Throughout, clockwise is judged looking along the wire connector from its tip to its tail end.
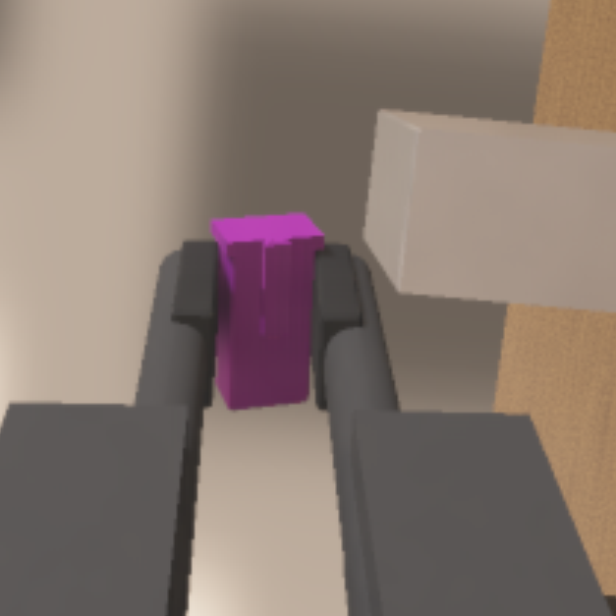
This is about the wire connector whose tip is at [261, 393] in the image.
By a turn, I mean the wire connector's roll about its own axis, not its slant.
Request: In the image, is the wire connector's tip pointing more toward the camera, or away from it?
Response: away

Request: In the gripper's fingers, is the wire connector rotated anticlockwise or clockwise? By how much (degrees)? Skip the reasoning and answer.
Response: 16° clockwise

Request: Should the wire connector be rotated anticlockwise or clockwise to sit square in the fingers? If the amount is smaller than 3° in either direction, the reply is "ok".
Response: anticlockwise
